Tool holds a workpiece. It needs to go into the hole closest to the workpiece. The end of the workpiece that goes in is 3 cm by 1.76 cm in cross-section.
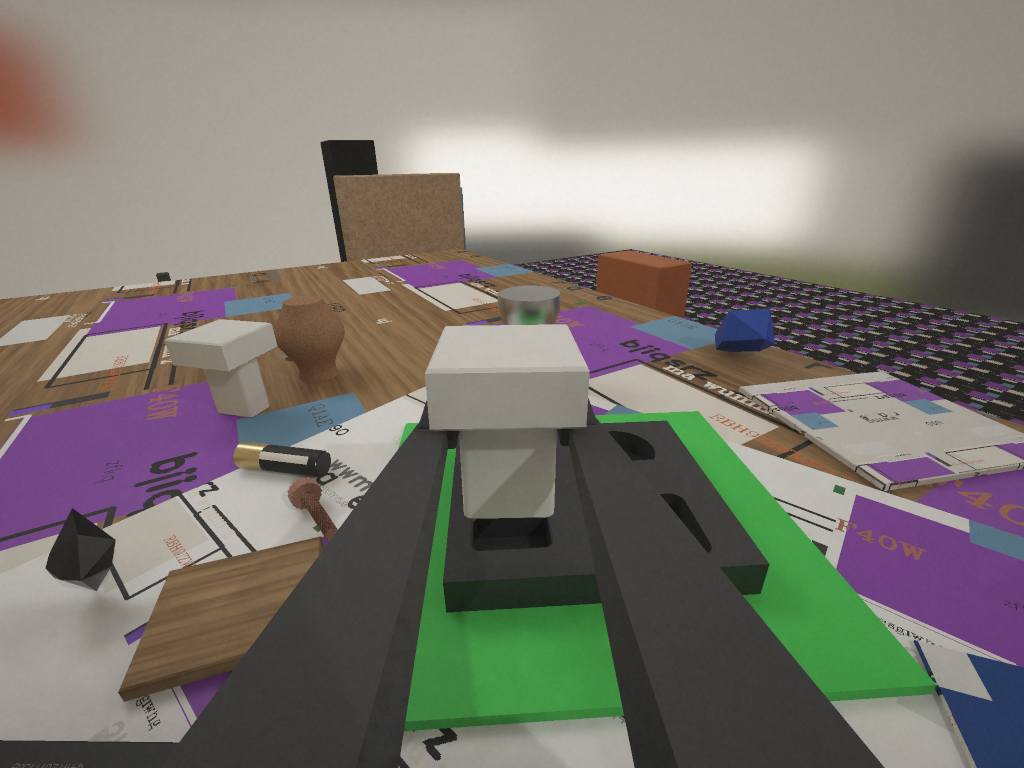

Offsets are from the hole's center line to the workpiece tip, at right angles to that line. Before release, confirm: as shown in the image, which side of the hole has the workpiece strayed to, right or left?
Left
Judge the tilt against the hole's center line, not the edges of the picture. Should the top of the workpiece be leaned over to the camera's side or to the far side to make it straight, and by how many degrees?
To the camera's side, 2.6 degrees.
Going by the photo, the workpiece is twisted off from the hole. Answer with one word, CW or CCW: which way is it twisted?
CW
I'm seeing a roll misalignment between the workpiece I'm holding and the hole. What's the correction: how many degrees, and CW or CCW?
2.0° CCW
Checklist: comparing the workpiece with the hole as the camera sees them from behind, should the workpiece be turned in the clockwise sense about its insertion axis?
No
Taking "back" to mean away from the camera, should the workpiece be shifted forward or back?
back
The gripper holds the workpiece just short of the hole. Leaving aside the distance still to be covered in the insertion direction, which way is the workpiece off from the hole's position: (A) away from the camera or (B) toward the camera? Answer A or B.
B
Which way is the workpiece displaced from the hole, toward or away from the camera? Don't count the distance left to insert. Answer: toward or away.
toward
